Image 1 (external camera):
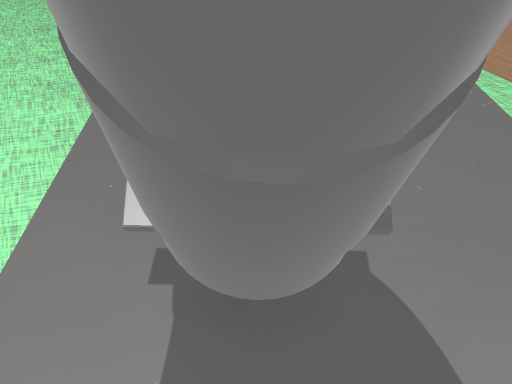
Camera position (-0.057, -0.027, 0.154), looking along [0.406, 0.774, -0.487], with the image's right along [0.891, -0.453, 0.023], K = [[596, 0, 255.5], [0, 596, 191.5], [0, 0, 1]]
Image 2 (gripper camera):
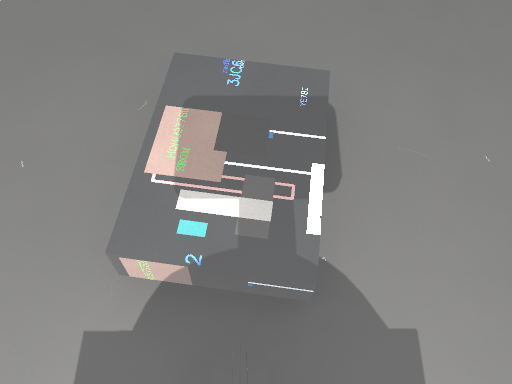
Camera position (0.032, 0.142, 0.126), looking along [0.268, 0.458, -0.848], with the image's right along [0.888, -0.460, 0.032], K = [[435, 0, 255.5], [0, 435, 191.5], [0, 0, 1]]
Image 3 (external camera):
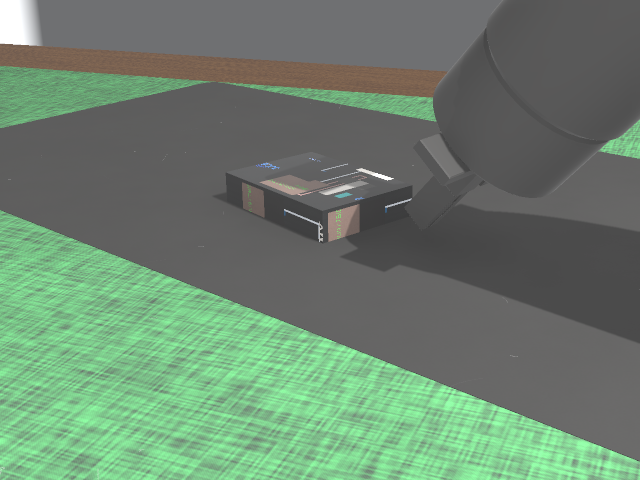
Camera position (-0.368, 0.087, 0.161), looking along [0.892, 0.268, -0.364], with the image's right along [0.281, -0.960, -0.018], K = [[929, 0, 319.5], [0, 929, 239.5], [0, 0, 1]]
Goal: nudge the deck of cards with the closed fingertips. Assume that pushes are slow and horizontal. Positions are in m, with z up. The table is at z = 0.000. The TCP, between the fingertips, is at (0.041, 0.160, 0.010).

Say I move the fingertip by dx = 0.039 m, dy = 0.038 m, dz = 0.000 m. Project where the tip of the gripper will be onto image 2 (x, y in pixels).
(299, 194)

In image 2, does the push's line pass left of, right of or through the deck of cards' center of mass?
Right of it

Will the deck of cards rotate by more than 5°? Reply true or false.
true

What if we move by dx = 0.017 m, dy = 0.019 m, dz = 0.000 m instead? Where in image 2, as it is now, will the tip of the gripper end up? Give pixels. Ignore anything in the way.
(264, 272)
